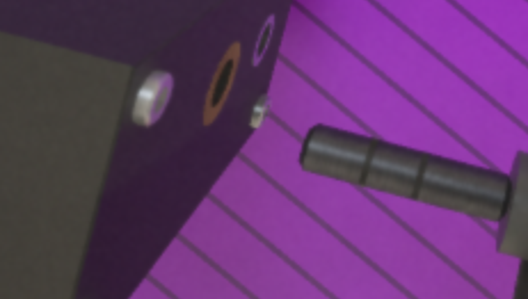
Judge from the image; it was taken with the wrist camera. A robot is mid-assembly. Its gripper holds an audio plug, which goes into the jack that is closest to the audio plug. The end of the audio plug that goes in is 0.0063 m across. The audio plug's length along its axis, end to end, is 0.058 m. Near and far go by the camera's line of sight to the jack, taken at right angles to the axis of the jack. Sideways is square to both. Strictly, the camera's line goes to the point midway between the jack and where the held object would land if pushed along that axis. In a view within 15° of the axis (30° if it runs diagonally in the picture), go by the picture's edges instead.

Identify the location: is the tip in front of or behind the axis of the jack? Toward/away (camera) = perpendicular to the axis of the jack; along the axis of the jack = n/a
in front

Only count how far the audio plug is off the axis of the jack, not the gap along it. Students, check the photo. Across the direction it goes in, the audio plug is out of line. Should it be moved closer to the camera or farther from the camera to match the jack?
Farther

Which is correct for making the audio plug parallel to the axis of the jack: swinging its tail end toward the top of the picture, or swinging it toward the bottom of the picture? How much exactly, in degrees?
0 deg

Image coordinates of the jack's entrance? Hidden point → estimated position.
[222, 82]

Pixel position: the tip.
[304, 144]

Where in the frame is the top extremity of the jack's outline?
[231, 58]

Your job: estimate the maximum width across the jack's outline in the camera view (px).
53 px

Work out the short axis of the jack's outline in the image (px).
11 px

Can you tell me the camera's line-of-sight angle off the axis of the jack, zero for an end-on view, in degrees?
77 deg

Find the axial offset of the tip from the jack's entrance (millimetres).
14.9 mm

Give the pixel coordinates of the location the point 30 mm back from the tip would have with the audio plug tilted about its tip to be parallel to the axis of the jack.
[508, 198]

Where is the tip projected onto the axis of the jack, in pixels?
[319, 108]

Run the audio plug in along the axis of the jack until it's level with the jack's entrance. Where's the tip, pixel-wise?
[202, 118]
